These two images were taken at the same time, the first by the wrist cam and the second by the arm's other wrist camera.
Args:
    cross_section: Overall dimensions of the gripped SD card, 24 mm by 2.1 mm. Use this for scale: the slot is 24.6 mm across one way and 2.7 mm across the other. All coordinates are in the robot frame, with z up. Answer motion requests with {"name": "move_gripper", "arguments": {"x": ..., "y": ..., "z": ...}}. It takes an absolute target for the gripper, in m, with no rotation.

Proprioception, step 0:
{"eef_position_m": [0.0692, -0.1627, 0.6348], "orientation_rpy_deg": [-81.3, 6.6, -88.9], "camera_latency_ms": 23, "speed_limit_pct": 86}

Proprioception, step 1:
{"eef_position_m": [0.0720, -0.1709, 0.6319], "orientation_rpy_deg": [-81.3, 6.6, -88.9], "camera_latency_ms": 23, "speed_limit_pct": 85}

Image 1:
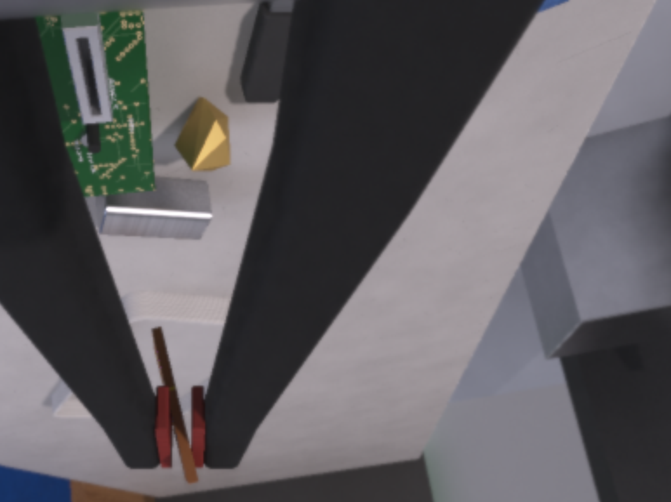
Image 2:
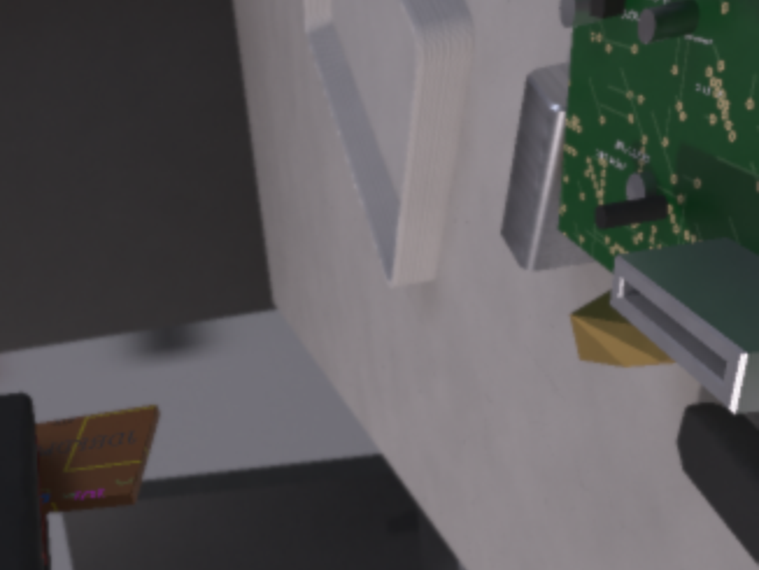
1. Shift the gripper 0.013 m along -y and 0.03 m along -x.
{"name": "move_gripper", "arguments": {"x": 0.0420, "y": -0.1839, "z": 0.6319}}
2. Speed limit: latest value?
85%
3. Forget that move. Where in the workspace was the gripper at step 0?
[0.0692, -0.1627, 0.6348]
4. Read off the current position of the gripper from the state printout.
[0.0720, -0.1709, 0.6319]
